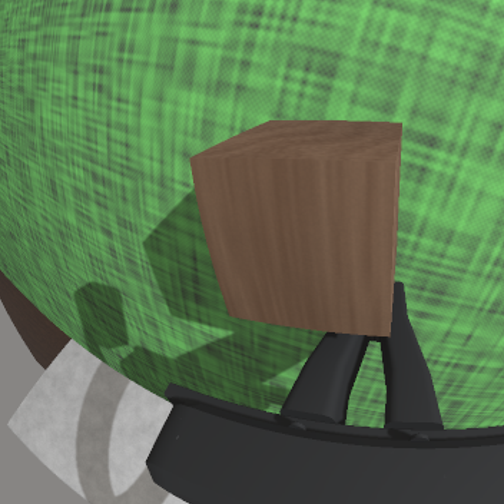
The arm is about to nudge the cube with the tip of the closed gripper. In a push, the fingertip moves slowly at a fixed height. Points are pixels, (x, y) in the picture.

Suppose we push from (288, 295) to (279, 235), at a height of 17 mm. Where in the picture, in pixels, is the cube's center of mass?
(316, 213)

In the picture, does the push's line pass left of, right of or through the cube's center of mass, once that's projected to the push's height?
Left of it

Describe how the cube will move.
It slides, and turns clockwise by about 10° (seen from above).
